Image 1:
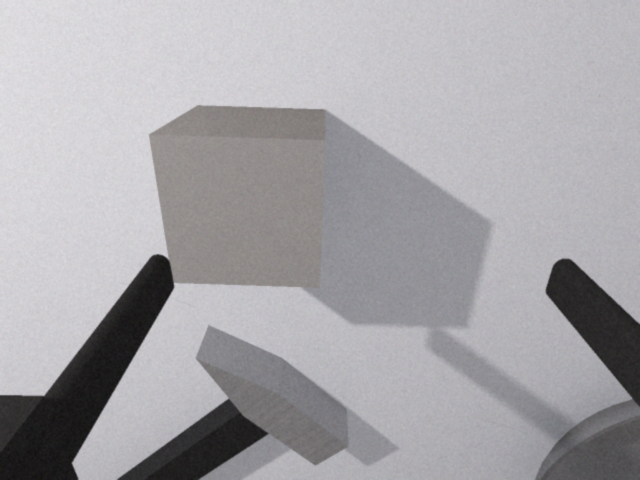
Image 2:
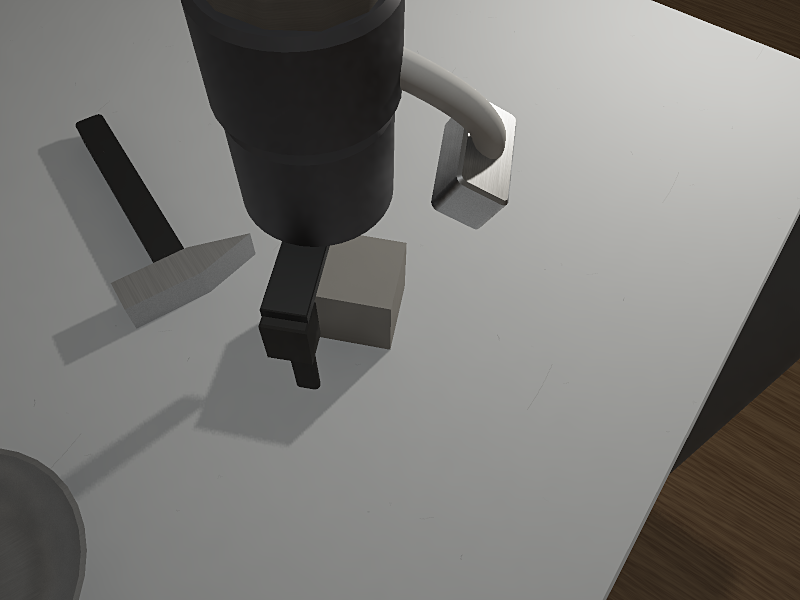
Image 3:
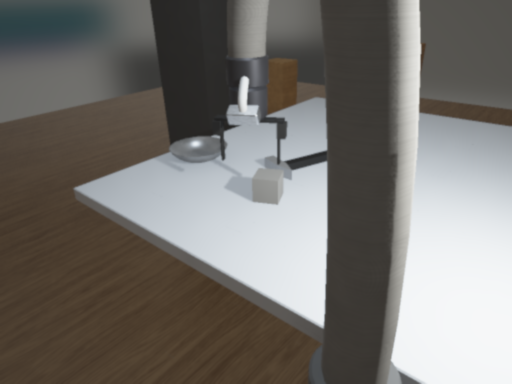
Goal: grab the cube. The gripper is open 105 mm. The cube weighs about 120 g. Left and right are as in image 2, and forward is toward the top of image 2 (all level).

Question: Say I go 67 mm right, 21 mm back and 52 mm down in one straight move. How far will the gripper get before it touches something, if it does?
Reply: About 34 mm
